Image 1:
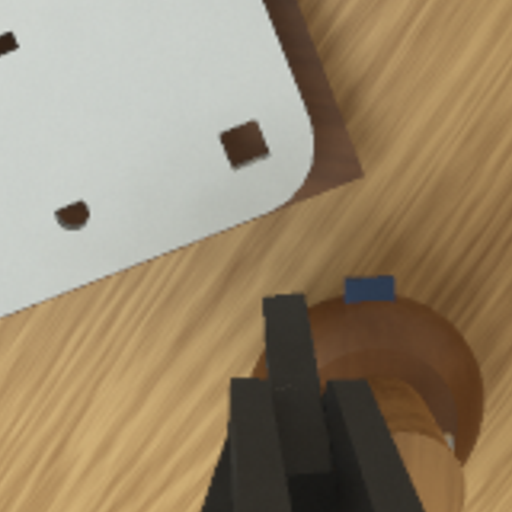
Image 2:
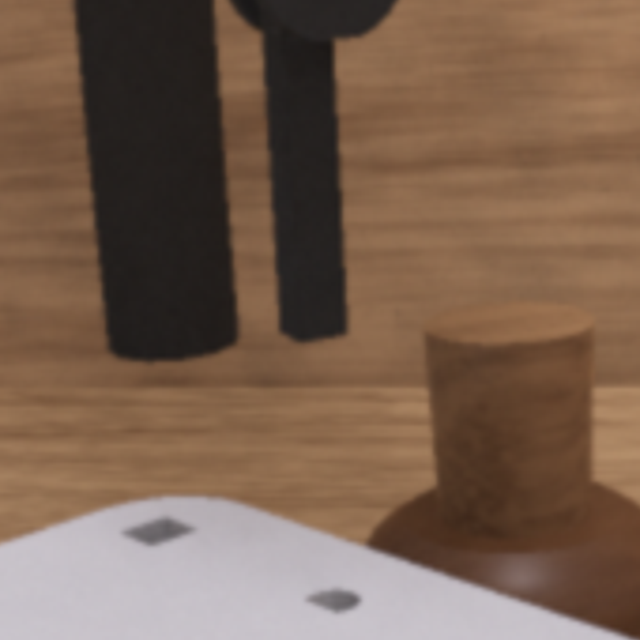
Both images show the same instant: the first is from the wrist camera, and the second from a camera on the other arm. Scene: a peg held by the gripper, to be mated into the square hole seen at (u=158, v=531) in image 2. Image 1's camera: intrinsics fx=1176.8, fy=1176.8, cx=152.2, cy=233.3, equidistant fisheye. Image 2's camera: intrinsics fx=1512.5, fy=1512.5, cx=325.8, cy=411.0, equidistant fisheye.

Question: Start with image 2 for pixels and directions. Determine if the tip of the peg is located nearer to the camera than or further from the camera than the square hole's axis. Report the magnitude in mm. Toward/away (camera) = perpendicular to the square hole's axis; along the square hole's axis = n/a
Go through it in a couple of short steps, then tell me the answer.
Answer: Tip at [313, 333], square hole at [158, 531]
Gap along the axis ≈ 20.9 mm
Pushed straight in, it lands at [325, 483]
Its miss has a component of 32.0 px further from the camera
Scale that way ≈ 2.65 px/mm
Offset = 32.0 / 2.65 = 12.1 mm
So: further, 12.1 mm

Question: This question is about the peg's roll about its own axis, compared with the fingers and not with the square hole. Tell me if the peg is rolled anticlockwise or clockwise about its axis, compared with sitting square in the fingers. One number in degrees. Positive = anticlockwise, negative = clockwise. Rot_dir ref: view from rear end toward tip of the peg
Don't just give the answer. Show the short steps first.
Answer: Across its tip, its midline runs from [289, 337] to [338, 329]
Square in the fingers, that would run from [287, 337] to [339, 329]
So it's rolled about 7° anticlockwise
So: 7

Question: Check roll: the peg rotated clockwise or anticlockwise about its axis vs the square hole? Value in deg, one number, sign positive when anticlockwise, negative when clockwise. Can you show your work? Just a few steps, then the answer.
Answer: Across its tip, its midline runs from [289, 337] to [338, 329]
Matched to the square hole, that would run from [293, 339] to [334, 327]
So it's rolled about 16° clockwise
So: -16
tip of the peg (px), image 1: [285, 314]
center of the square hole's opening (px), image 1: [244, 145]
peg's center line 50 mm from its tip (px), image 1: [299, 444]
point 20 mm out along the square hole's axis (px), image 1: [249, 167]
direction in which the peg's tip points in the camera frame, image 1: [0.07, -0.26, 0.96]
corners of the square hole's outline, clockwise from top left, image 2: [118, 532], [165, 516], [199, 529], [151, 546]
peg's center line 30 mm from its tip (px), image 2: [301, 104]
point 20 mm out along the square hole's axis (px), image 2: [141, 379]
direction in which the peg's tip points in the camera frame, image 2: [0.05, 0.95, 0.32]
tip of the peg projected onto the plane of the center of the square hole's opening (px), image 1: [276, 278]
